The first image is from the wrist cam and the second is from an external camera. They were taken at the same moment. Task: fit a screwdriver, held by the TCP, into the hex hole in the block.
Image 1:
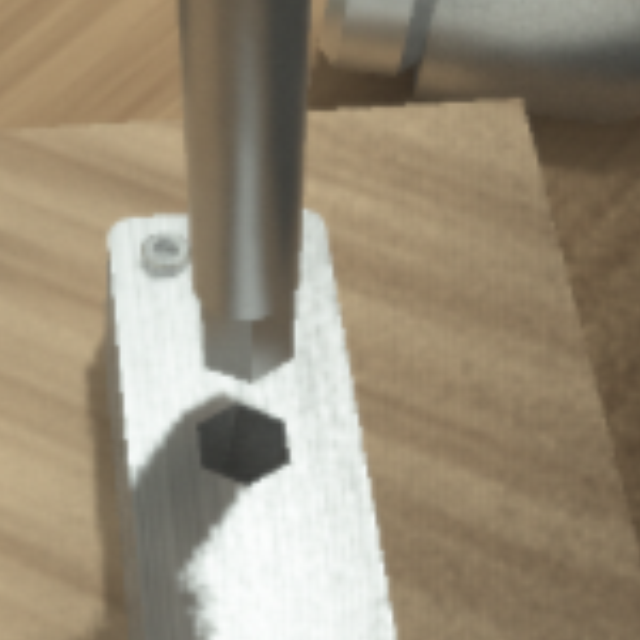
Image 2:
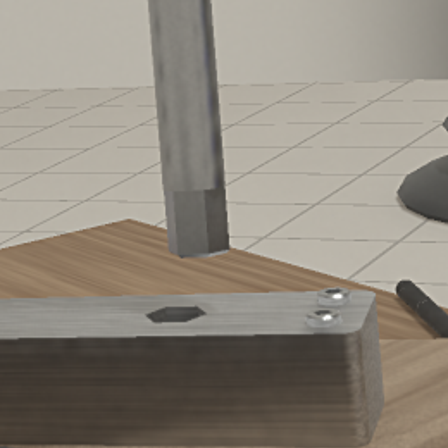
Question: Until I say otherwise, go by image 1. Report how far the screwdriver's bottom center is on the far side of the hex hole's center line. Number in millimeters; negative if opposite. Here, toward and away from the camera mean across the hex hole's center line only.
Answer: 4
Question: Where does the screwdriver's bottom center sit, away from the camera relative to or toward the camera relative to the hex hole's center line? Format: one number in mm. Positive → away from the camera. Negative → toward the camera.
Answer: 4
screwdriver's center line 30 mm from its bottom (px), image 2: [183, 52]
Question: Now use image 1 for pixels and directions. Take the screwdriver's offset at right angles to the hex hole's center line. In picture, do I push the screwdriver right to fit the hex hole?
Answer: Yes
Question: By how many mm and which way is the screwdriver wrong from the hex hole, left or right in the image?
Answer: 1 mm left
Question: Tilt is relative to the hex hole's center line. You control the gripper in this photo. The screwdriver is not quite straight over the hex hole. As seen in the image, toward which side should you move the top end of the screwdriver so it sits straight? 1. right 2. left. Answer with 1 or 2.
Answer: 1
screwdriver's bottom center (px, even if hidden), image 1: [245, 346]
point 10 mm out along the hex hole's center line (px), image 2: [169, 250]
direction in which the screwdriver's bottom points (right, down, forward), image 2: [0.10, 0.99, 0.09]
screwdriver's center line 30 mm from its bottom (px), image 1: [244, 109]
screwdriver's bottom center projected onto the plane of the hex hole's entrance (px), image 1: [235, 404]
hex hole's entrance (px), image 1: [243, 443]
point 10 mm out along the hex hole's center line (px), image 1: [255, 381]
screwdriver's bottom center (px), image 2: [199, 253]
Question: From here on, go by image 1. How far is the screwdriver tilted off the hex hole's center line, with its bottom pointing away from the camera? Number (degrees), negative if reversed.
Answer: 1.7
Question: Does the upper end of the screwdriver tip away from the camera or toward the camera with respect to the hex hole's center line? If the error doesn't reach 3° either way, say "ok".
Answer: ok
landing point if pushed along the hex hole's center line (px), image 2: [205, 313]
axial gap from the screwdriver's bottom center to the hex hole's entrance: 9 mm
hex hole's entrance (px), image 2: [175, 314]
